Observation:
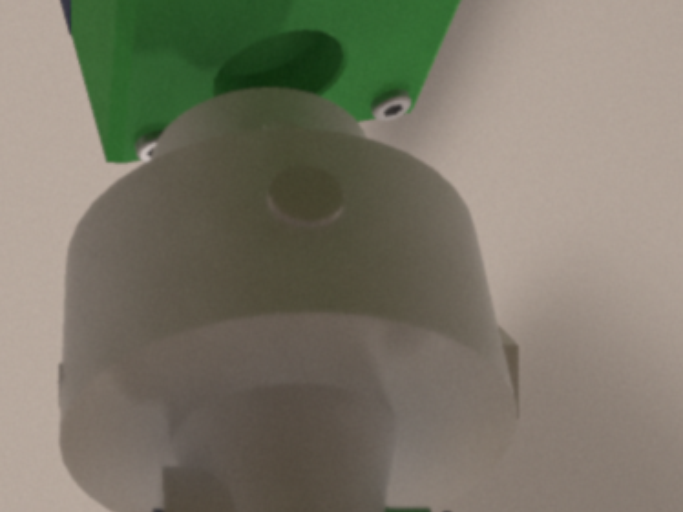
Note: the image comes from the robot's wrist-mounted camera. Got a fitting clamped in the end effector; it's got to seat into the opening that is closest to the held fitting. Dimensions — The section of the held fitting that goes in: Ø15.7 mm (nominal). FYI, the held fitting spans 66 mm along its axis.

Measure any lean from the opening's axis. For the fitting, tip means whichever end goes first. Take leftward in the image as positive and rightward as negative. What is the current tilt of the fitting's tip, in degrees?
-10°
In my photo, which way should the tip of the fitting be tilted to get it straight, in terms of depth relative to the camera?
Toward the camera
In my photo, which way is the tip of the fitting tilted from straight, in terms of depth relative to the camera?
Away from the camera
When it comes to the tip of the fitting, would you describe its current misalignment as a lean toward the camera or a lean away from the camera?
Away
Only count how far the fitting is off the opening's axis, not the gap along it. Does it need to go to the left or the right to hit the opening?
right
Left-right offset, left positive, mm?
4.5 mm
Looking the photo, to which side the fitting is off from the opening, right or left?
Left
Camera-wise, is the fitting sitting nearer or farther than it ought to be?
nearer
